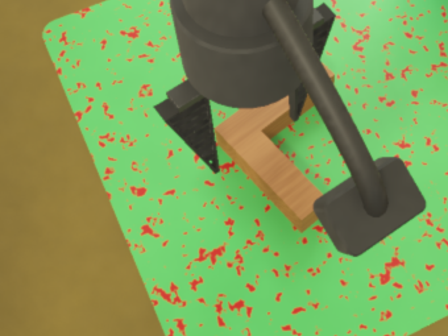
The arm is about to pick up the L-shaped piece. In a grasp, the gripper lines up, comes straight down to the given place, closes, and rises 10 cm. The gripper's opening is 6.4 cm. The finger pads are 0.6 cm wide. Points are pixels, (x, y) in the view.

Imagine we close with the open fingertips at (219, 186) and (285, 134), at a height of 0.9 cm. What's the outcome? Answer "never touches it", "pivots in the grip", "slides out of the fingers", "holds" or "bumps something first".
holds
